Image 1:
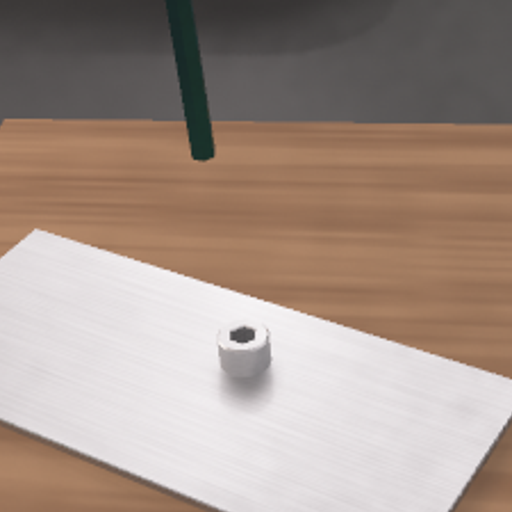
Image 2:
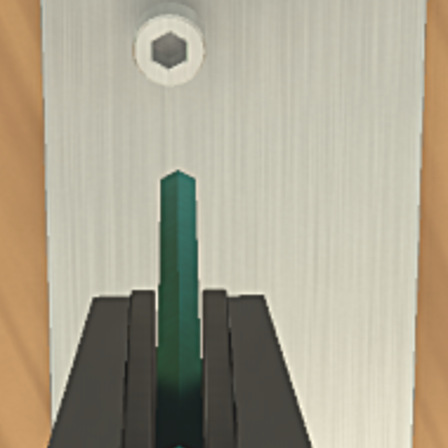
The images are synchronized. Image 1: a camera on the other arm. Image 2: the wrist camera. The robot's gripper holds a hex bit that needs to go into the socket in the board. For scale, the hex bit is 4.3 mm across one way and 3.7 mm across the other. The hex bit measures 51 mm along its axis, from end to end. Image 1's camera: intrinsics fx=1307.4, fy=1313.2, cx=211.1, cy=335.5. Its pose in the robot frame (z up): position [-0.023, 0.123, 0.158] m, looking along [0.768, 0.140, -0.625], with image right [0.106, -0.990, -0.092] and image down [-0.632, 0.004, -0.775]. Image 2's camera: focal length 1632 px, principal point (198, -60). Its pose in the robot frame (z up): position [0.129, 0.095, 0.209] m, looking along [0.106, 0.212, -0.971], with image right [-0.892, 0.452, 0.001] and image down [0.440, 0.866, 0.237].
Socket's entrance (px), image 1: (243, 334)
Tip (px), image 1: (204, 155)
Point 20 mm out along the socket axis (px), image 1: (234, 244)
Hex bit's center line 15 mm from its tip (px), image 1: (190, 73)
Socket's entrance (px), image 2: (169, 51)
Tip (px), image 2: (178, 187)
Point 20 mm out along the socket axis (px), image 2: (166, 103)
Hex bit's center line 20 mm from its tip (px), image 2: (178, 277)
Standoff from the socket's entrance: 37.7 mm
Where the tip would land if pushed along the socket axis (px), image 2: (181, 75)
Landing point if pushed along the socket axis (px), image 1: (223, 334)
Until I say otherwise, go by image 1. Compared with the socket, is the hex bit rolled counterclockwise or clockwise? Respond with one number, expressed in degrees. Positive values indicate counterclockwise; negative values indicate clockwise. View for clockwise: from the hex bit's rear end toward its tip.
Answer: 0
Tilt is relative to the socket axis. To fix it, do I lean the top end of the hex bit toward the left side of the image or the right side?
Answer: Right side
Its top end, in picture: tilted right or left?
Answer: left
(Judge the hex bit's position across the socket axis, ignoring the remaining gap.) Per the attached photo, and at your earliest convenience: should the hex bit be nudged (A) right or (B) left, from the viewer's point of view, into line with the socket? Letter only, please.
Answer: A
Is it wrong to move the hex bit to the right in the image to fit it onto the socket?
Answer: No
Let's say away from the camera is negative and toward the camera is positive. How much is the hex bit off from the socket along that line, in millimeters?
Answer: -0.7 mm
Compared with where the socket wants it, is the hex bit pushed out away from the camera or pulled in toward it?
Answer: Pushed out
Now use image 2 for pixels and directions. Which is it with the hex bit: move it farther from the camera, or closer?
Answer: Move it closer to the camera, 3.2 mm.
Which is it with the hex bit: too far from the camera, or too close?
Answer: Too far from the camera, 3.2 mm.
